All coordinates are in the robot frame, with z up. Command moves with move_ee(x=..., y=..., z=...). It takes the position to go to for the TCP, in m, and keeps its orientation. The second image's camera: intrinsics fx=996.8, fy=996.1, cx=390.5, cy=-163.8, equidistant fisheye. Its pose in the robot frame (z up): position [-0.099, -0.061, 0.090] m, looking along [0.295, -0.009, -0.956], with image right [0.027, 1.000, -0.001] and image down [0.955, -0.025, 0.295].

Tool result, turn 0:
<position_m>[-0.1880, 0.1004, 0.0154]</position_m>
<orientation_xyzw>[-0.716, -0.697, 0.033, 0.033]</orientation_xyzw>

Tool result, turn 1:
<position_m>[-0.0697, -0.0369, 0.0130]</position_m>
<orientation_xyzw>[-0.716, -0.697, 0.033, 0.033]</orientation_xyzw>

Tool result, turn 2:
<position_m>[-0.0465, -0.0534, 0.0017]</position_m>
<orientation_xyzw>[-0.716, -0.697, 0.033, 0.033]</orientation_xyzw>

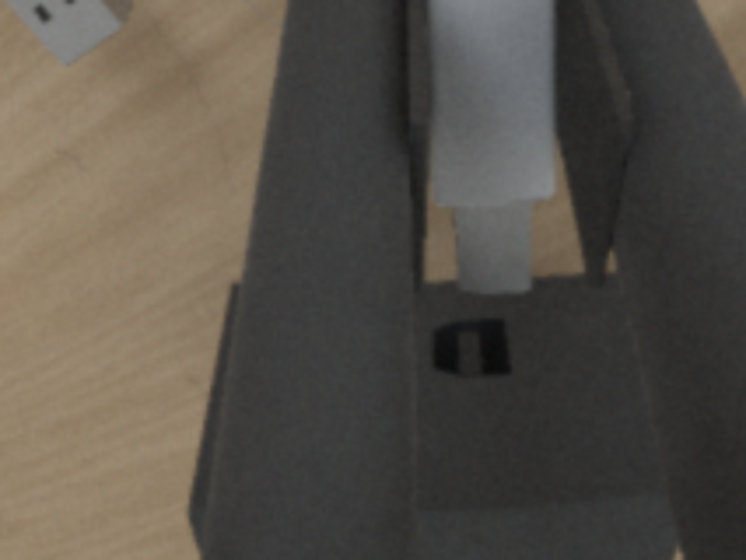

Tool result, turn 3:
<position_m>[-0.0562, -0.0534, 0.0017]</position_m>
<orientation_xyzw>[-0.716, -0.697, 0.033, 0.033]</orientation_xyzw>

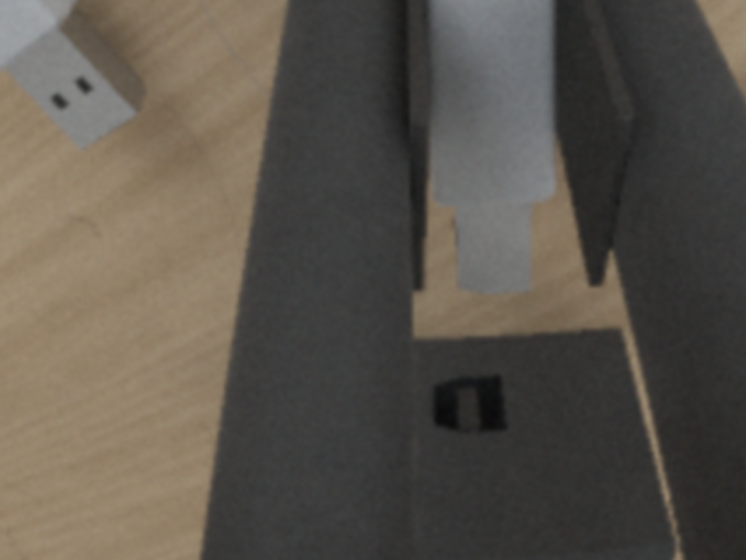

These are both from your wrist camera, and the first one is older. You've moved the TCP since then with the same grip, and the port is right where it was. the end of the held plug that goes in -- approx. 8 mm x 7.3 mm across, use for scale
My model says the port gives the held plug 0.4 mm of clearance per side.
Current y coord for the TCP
-0.0534 m
